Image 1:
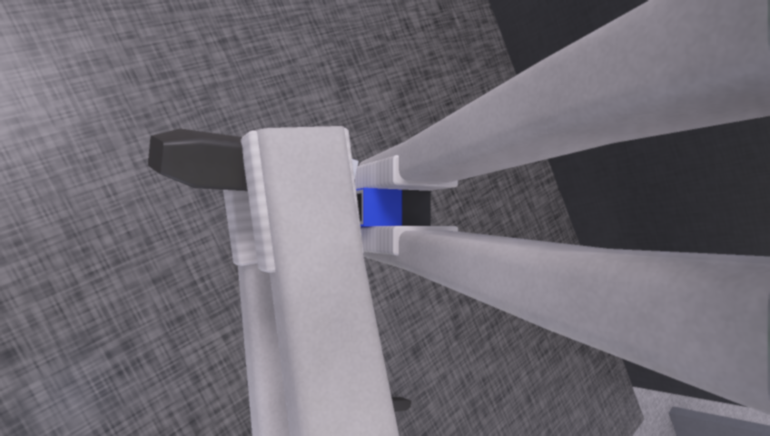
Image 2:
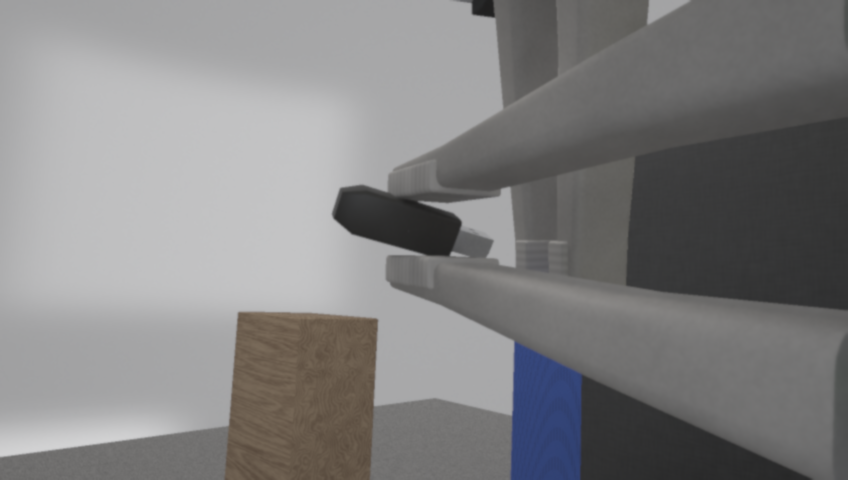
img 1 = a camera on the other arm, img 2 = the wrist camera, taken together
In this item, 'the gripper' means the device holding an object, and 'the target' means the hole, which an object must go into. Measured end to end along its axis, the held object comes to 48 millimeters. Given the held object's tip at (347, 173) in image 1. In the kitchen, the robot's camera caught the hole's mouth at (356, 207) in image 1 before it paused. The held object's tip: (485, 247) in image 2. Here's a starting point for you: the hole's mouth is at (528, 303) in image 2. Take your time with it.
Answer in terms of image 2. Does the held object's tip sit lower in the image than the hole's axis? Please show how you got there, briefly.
Tip at (485, 247), hole at (528, 303)
Gap along the axis ≈ 10.5 mm
Pushed straight in, it lands at (515, 247)
Its miss has a component of 56.4 px toward the top of the picture
Scale that way ≈ 3.25 px/mm
Offset = 56.4 / 3.25 = 17.4 mm
Answer: No

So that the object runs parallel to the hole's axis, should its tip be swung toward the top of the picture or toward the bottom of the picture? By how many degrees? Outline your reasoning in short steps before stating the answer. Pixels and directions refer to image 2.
Tip at (485, 247)
30 mm back along its center line: (395, 220)
If it were straight, that would be at (391, 245)
The difference has a component of 25.5 px toward the top of the picture
At about 3.45 px/mm, that's 25.5 / 3.45 = 7.4 mm
Its tail end leans asin(7.4 / 30) = 14° that way, so its tip points toward the bottom of the picture
Answer: Up, 14°

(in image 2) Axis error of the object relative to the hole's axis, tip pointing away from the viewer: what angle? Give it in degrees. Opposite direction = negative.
1

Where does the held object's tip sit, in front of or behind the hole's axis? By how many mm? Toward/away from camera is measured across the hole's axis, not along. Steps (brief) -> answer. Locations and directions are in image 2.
Image 2: tip at (485, 247), hole at (528, 303)
Image 1: tip at (347, 173), hole at (356, 207)
Let g be the gap along the axis, d the offset away from image 2's camera, and s the offset downward in image 2
s ≈ -17.4 mm
In image 2 it looks 12.0 mm out along the axis: 0.86 g + 0.51 d + 0.03 s = 12.0
In image 1 it looks -9.0 mm across the axis (down is positive): -0.99 d + 0.12 s = -9.0
Solving: g = 10.4 mm, d = 7.0 mm
Answer: Behind, 7.0 mm

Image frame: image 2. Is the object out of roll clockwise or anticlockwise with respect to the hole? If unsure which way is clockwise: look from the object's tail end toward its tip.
Clockwise

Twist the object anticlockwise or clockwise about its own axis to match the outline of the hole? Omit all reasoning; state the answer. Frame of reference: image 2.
Anticlockwise
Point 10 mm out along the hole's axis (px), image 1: (325, 206)
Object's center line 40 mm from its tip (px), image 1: (194, 158)
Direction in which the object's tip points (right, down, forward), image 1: [0.72, 0.00, 0.69]
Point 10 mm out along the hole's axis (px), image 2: (498, 304)
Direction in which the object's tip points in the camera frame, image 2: [0.91, 0.26, 0.34]
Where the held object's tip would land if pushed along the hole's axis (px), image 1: (382, 175)

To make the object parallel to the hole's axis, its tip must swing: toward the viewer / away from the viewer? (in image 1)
Toward

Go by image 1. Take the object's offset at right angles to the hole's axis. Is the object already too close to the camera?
Yes

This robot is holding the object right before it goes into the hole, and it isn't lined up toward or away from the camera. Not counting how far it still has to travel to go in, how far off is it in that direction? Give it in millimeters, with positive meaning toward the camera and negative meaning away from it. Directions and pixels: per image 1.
+16.0 mm

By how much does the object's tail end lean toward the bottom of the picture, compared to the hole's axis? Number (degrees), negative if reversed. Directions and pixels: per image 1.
-1

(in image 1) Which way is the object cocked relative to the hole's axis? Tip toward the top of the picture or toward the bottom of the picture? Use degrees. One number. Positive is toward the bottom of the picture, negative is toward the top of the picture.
1
